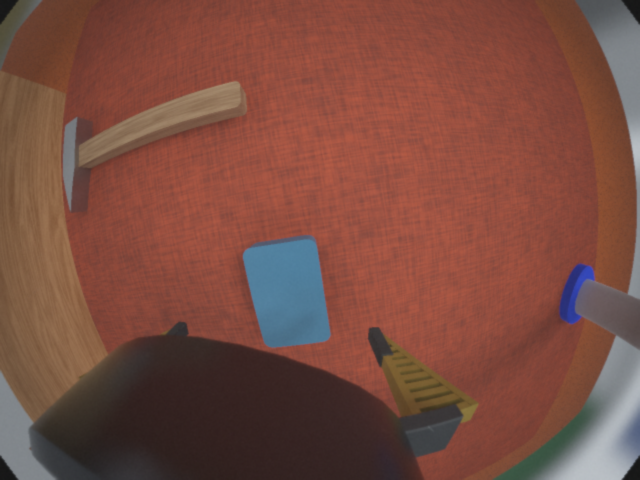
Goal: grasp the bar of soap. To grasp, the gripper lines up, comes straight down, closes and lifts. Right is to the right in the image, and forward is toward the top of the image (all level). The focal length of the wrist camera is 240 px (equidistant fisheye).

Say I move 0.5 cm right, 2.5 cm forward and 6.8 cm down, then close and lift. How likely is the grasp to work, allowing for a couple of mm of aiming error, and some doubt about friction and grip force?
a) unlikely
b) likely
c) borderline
b

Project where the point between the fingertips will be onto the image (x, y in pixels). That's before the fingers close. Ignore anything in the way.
(291, 254)
